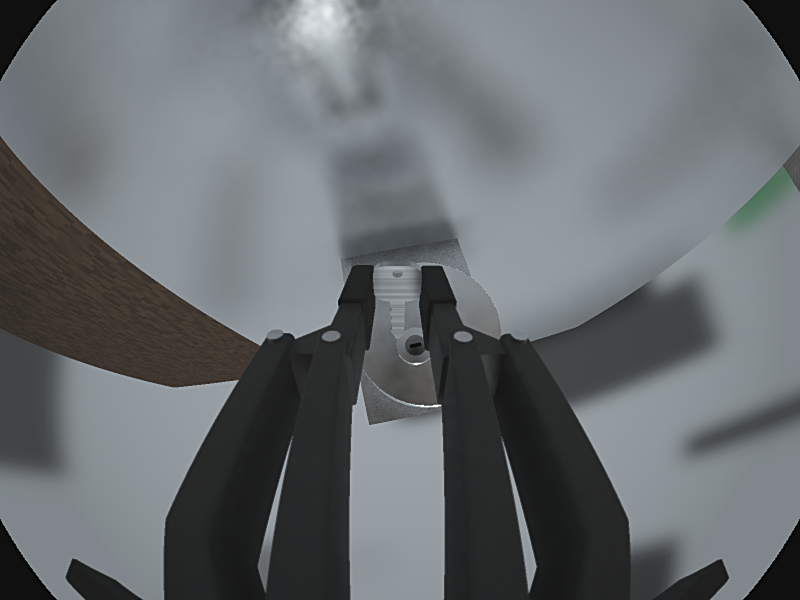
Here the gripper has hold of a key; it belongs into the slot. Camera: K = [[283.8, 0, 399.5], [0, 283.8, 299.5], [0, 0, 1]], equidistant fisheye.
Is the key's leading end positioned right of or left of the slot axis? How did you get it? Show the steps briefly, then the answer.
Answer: Tip at (397, 336), slot at (415, 345)
Gap along the axis ≈ 25.4 mm
Pushed straight in, it lands at (397, 347)
Its miss has a component of 18.4 px left
Scale that way ≈ 1.7 px/mm
Offset = 18.4 / 1.7 = 10.8 mm
Answer: left
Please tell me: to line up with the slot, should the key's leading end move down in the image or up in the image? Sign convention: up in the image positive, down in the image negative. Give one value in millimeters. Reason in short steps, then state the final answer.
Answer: Tip at (397, 336), slot at (415, 345)
Gap along the axis ≈ 25.4 mm
Pushed straight in, it lands at (397, 347)
Its miss has a component of 2.6 px down in the image
Scale that way ≈ 1.65 px/mm
Offset = 2.6 / 1.65 = 1.6 mm
Answer: +1.6
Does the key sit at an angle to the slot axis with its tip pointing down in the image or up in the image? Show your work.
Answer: Tip at (397, 336)
30 mm back along its center line: (397, 294)
If it were straight, that would be at (397, 317)
The difference has a component of 24.8 px up in the image
At about 2.27 px/mm, that's 24.8 / 2.27 = 10.9 mm
Its back end leans asin(10.9 / 30) = 21° that way, so its tip points down in the image
Answer: down
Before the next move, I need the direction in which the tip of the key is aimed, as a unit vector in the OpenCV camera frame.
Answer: [-0.01, 0.69, 0.72]
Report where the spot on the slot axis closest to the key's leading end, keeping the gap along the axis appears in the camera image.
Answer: (418, 333)
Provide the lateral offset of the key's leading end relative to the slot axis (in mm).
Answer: 11.0
